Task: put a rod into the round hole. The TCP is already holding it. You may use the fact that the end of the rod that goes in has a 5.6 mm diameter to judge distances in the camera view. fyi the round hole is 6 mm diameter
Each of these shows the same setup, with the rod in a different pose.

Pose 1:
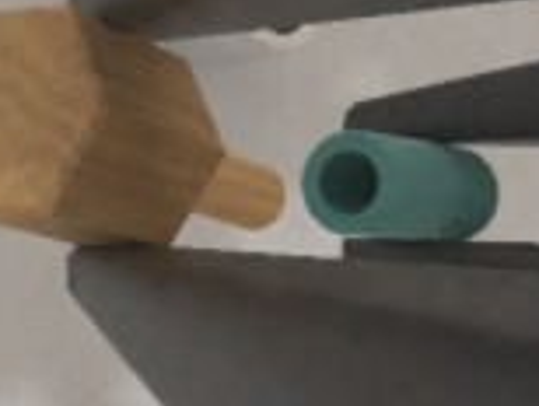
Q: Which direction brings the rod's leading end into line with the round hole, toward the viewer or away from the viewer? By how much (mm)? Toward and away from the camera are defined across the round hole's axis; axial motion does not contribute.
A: 0 mm
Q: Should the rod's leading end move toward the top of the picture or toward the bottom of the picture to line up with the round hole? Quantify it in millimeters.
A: Up, 2 mm
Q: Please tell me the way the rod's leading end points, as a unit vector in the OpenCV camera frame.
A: [0.61, 0.20, 0.77]

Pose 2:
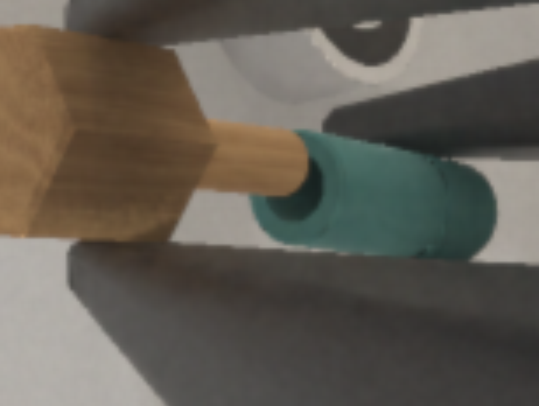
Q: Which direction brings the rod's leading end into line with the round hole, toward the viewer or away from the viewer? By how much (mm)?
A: Away, 1 mm
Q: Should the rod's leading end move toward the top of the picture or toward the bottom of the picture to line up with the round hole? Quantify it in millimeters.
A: Down, 2 mm
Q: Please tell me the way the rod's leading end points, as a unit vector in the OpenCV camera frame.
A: [0.70, 0.07, 0.71]
